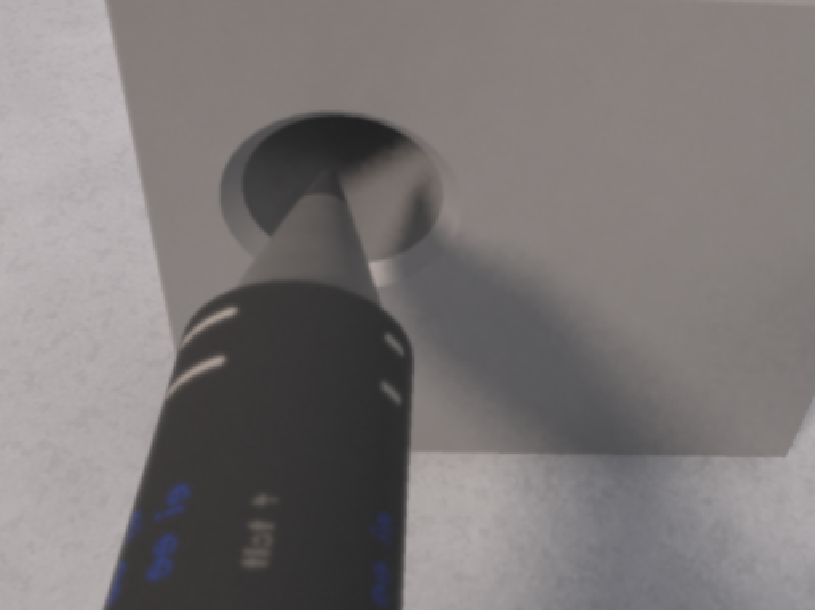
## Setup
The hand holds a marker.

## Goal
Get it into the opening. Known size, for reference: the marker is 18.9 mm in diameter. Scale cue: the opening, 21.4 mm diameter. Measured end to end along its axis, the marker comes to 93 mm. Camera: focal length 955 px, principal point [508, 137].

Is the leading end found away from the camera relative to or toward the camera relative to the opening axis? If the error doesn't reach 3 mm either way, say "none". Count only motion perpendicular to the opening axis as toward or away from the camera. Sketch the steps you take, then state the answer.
Leading end at [328, 176], opening at [342, 207]
Gap along the axis ≈ 1.0 mm
Pushed straight in, it lands at [329, 170]
Its miss has a component of 34.7 px toward the camera
Scale that way ≈ 7.17 px/mm
Offset = 34.7 / 7.17 = 4.8 mm
Final answer: Toward
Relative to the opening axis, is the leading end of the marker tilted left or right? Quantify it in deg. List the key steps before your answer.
Leading end at [328, 176]
30 mm back along its center line: [287, 430]
If it were straight, that would be at [287, 430]
The difference has a component of 0.0 px left
At about 13.21 px/mm, that's 0.0 / 13.21 = 0.0 mm
Its rear end leans asin(0.0 / 30) = 0° that way
Final answer: 0°
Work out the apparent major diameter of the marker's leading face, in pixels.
19 px
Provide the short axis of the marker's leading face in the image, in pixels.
14 px
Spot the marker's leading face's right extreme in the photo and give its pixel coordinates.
[338, 178]
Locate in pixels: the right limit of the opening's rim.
[441, 220]
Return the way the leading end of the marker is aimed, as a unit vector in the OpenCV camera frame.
[-0.04, -0.62, 0.79]
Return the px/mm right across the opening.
9.6
